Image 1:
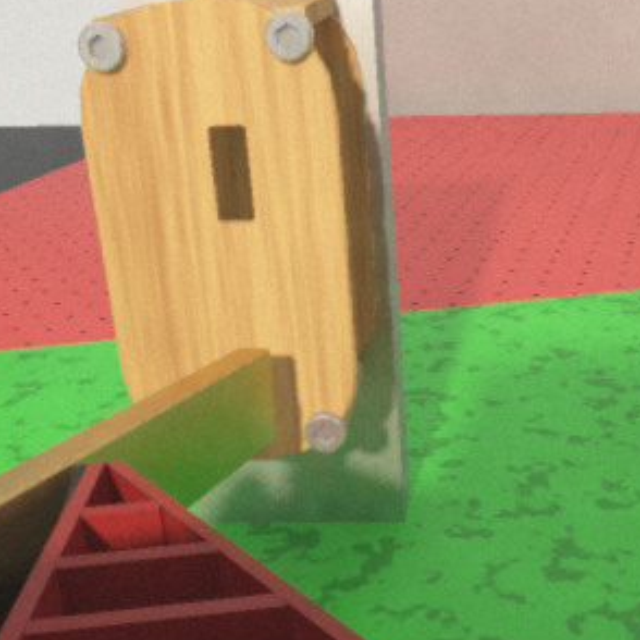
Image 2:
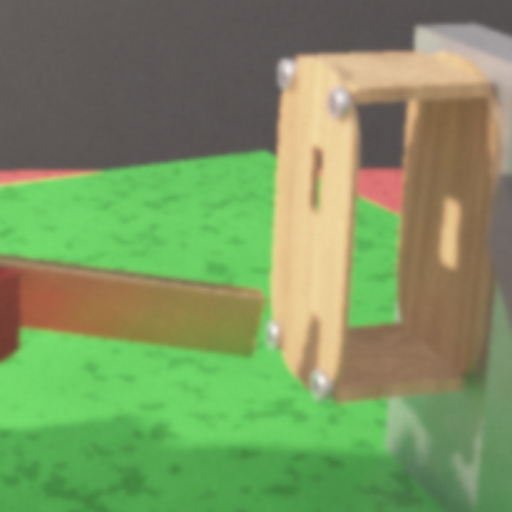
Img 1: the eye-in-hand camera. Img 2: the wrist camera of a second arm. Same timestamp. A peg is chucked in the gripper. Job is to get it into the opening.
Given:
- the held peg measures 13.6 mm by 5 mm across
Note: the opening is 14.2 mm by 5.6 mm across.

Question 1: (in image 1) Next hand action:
Swing the peg's tail end 10.2° to the right and 8.7° toward the bottom of the picture, pivoting on its tip. Move the peg 5.1 mm to the left and 28.6 mm toward the top of the picture. Then push it straight in.
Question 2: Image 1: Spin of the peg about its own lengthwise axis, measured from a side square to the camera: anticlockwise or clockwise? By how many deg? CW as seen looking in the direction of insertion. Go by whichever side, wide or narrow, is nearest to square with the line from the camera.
32.4° clockwise
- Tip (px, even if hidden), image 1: [257, 393]
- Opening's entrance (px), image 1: [231, 175]
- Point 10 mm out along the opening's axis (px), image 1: [215, 191]
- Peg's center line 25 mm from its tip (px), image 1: [181, 444]
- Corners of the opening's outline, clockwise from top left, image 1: [206, 126], [245, 124], [255, 222], [218, 223]
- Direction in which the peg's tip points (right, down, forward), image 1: [0.28, -0.24, 0.93]
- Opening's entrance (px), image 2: [316, 180]
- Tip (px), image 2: [257, 323]
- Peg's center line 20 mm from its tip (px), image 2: [162, 310]
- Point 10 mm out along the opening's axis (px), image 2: [270, 183]
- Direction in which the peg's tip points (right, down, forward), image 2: [0.98, 0.15, 0.15]
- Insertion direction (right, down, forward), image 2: [0.96, -0.05, 0.27]
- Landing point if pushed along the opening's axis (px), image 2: [314, 318]
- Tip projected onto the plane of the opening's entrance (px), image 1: [274, 360]
